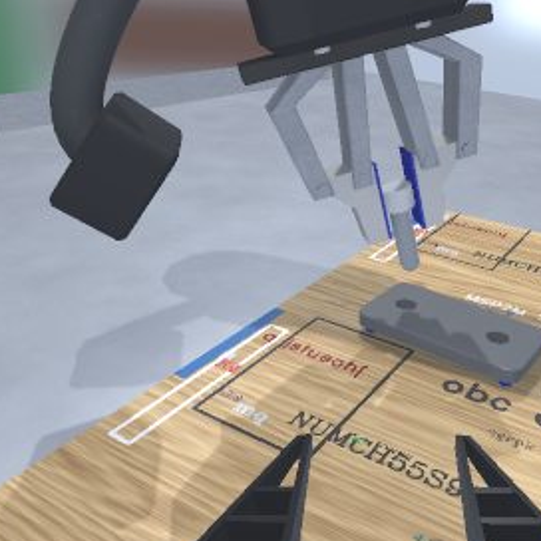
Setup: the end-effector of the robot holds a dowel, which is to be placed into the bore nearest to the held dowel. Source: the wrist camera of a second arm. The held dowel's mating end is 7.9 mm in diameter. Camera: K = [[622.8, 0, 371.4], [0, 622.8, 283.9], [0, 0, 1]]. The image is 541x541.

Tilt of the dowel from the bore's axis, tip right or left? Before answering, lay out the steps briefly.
Tip at [411, 269]
30 mm back along its center line: [397, 200]
If it were straight, that would be at [417, 198]
The difference has a component of 20.2 px left
At about 2.64 px/mm, that's 20.2 / 2.64 = 7.7 mm
Its top leans asin(7.7 / 30) = 15° that way, so its tip points right
Answer: right
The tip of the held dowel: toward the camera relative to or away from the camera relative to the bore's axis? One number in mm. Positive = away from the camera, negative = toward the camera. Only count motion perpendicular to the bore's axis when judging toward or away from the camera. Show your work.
Tip at [411, 269], bore at [406, 304]
Gap along the axis ≈ 15.2 mm
Pushed straight in, it lands at [408, 302]
Its miss has a component of 1.2 px away from the camera
Scale that way ≈ 1.16 px/mm
Offset = 1.2 / 1.16 = 1.0 mm
Answer: 1.0
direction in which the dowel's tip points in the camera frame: [0.21, 0.87, 0.45]
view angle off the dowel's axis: 64 deg
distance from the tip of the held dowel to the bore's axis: 1.4 mm
